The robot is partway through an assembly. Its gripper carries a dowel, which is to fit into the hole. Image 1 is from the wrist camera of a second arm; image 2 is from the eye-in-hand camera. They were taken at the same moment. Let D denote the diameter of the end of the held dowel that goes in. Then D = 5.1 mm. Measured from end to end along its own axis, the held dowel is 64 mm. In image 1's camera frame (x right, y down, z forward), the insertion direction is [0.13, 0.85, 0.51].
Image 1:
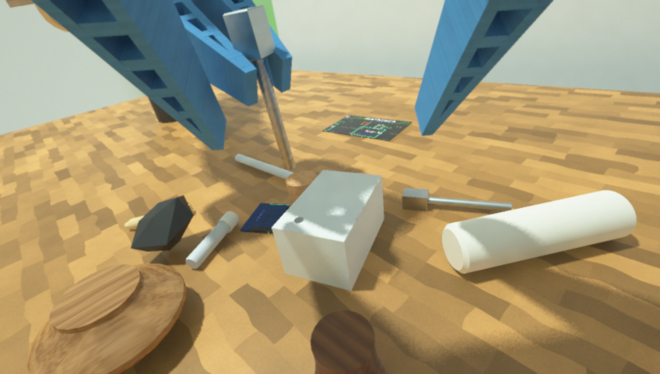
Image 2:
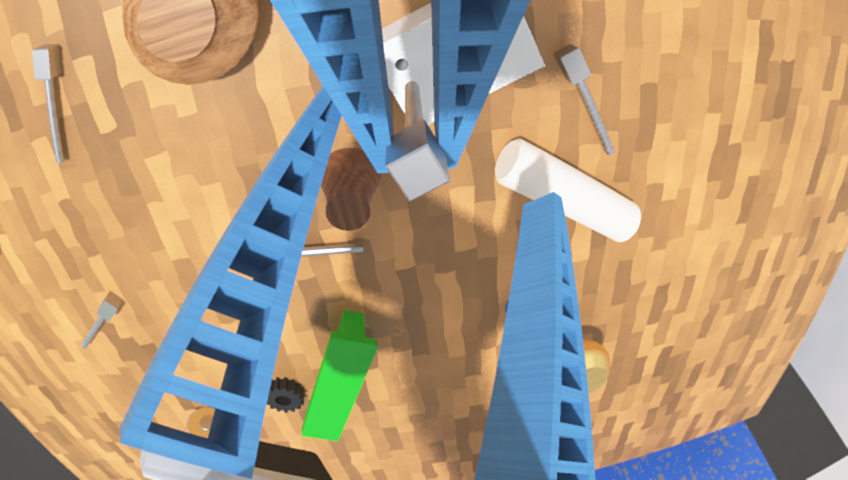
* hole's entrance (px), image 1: x=298, y=220
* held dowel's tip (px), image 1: x=290, y=167
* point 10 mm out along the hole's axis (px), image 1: x=295, y=203
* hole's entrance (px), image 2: x=401, y=64
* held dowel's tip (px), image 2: x=411, y=88
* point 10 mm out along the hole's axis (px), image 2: x=403, y=71
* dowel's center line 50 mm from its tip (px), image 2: x=416, y=148
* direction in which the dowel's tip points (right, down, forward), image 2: [-0.05, -0.57, 0.82]
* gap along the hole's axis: 30 mm
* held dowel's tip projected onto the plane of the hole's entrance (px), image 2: x=405, y=66
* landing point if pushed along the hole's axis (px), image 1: x=301, y=219
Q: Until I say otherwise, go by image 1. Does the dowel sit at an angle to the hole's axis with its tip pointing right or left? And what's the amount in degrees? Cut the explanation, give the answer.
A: right, 3°
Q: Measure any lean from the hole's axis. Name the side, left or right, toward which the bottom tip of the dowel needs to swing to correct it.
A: left
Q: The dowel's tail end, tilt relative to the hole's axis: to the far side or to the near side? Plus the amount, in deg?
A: near side, 2°
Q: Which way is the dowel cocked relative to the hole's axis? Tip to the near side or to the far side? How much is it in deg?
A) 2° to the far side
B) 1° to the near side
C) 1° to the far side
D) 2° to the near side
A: A
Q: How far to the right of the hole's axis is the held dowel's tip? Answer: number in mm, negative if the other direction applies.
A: 1
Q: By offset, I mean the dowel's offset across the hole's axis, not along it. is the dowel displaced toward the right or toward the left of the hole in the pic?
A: toward the right
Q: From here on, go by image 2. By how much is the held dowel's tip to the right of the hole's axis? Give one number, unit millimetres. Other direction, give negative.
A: 1
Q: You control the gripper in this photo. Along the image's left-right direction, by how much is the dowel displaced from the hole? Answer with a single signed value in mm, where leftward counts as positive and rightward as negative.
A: -1 mm
